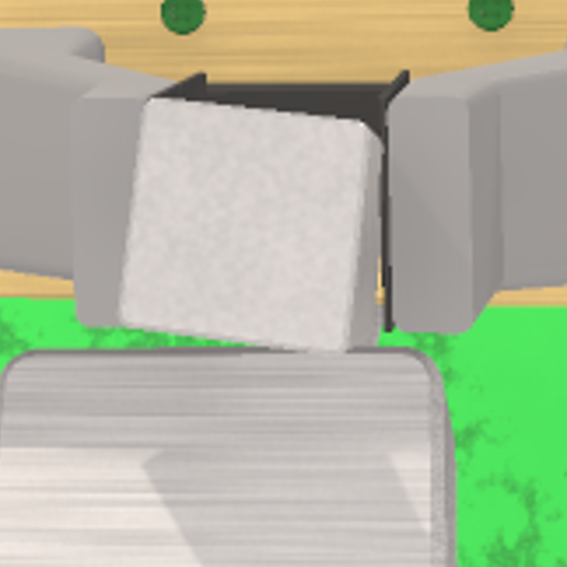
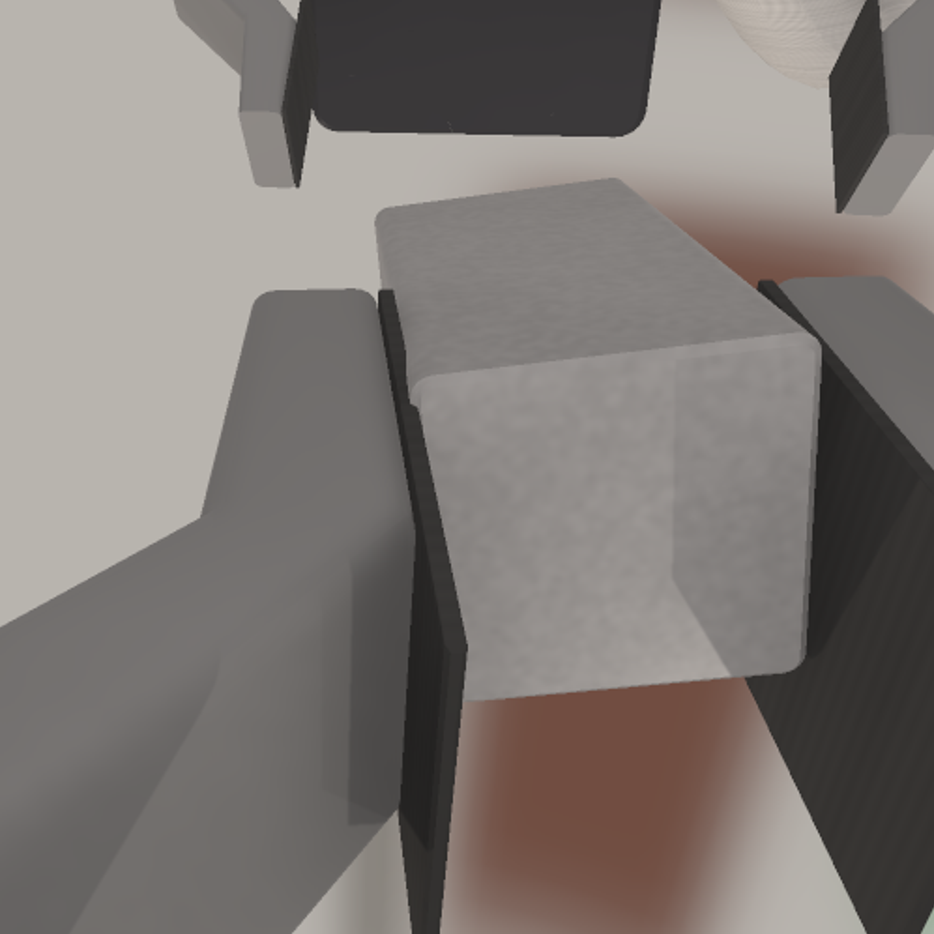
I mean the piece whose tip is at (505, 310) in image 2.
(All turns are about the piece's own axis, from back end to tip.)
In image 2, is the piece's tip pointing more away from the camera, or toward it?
away
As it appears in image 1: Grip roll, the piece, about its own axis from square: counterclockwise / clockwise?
clockwise
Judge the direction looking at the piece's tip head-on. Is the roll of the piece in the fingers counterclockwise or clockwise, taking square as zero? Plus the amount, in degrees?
clockwise, 6.6°
